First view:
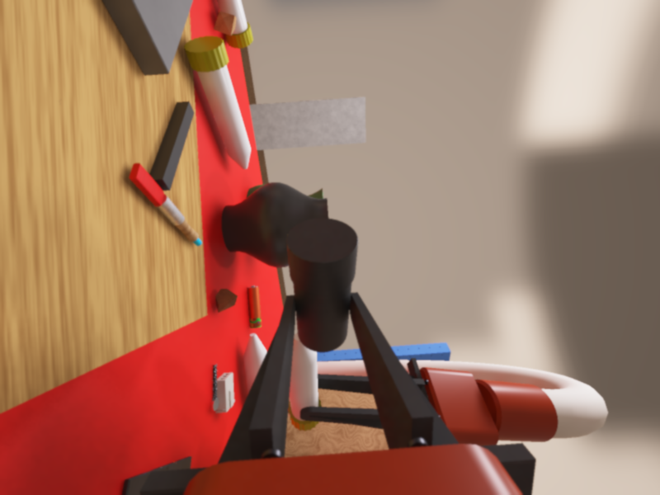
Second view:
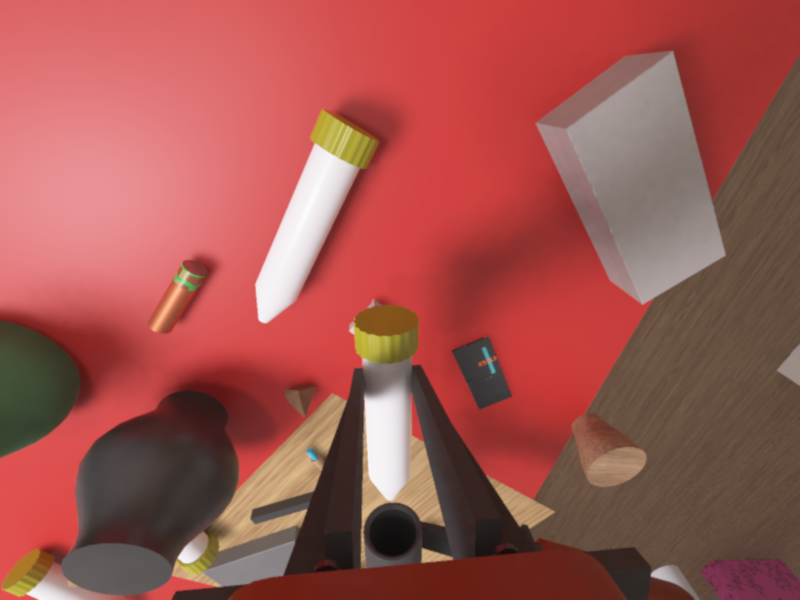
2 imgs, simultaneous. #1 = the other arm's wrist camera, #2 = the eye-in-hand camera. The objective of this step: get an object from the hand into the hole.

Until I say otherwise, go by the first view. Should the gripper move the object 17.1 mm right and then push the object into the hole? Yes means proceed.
Yes. It's already straight, so go ahead.
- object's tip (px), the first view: [298, 336]
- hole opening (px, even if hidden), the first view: [322, 329]
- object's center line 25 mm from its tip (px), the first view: [300, 356]
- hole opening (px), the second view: [392, 529]
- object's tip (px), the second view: [390, 496]
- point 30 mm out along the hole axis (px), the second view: [391, 495]
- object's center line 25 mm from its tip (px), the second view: [389, 467]
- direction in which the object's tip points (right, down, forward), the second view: [0.00, 0.90, 0.44]
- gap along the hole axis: 6.4 mm
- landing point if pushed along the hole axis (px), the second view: [390, 502]
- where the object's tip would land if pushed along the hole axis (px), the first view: [297, 331]
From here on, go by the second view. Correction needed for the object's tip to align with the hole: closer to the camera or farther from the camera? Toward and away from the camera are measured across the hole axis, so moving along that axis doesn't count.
closer
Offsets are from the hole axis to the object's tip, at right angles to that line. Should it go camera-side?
Yes.
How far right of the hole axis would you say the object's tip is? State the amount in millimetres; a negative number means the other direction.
-0.6
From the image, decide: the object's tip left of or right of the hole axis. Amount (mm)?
0.6 mm left
